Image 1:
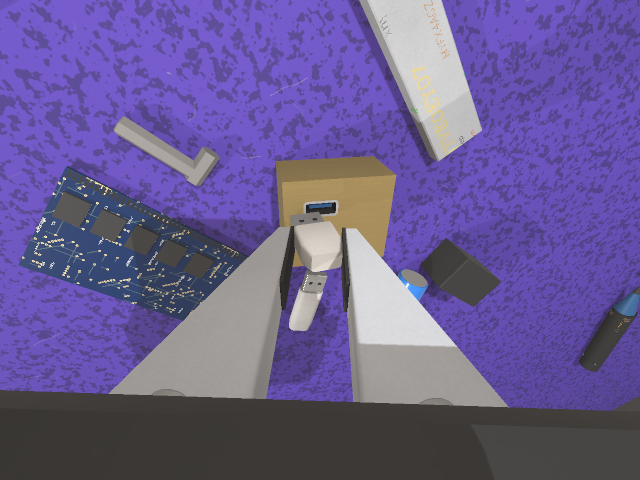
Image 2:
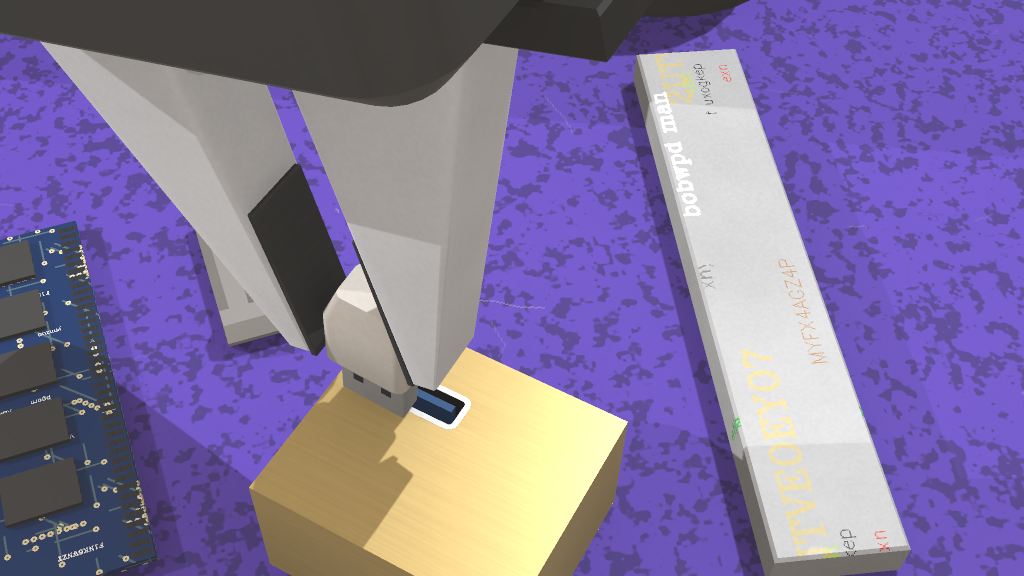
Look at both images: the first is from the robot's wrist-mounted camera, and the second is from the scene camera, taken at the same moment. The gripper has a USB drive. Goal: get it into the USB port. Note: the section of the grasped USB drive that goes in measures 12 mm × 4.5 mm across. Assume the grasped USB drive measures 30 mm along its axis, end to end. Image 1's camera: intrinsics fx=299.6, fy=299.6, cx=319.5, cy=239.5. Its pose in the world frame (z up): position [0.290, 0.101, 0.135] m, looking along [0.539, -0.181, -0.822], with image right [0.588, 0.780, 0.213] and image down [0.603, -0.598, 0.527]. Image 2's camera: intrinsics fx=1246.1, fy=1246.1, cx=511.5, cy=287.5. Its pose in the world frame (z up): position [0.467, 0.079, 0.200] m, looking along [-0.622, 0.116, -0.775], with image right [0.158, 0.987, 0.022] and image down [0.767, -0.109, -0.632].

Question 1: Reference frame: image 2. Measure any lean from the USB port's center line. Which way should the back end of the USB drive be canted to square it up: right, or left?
It should be canted left.
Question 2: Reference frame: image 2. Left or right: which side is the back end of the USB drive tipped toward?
Right
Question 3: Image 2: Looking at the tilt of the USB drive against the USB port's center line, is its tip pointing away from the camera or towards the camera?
away
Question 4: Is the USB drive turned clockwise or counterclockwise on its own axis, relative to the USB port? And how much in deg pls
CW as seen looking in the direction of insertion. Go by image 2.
0°
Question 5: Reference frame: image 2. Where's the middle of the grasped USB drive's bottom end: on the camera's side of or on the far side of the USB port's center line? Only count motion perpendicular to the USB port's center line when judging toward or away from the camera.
far side
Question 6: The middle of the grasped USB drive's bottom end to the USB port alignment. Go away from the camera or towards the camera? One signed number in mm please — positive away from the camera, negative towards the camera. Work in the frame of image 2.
-1.6
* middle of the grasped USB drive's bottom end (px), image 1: (304,217)
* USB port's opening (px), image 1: (321,208)
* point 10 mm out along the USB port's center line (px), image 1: (326,220)
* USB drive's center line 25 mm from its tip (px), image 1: (323,253)
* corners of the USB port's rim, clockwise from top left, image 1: (305,204), (336,202), (335,213), (306,215)
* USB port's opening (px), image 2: (425,398)
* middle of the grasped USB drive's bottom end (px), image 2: (380,392)
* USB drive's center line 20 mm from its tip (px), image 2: (378,328)
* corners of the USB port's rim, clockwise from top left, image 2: (401,372), (466,403), (450,425), (385,394)
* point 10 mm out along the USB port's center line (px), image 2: (423,363)
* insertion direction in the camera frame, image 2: [-0.02, 0.63, 0.77]
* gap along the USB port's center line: 0.7 mm
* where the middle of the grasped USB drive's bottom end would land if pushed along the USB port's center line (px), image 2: (380,394)
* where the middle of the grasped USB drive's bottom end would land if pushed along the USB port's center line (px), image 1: (304,217)
